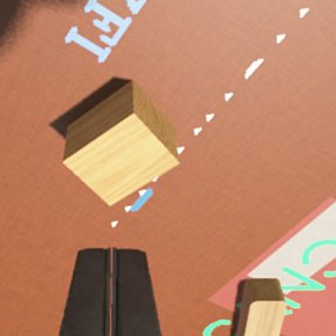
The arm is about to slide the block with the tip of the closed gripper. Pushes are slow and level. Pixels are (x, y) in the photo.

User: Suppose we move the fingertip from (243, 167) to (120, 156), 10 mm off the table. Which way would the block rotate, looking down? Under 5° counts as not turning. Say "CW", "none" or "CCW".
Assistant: CW
